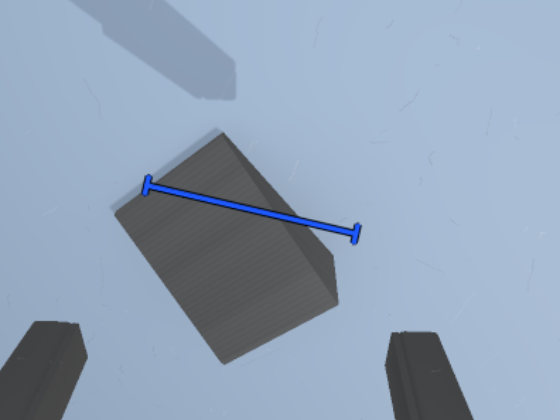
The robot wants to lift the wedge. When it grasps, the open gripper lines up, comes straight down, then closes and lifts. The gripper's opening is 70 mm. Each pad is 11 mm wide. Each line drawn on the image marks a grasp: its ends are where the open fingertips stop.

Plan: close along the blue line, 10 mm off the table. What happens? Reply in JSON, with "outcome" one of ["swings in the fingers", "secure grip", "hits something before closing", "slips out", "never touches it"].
{"outcome": "slips out"}
